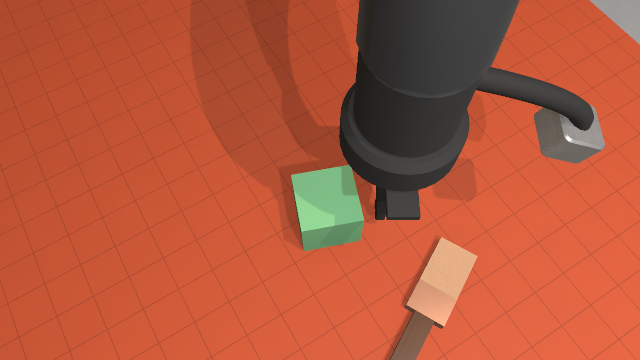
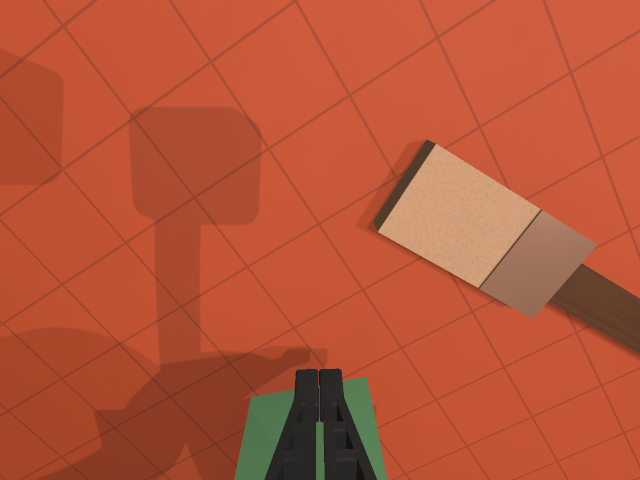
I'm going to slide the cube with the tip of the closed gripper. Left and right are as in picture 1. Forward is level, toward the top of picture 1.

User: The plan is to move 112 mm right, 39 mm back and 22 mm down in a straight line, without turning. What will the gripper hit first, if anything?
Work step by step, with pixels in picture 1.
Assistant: Path of the gripper's tip: (379, 211) to (502, 259)
Height above the table: 21 mm to -1 mm
After 54 mm, a finger hits the paintbrush at (439, 241).
Answer: The paintbrush
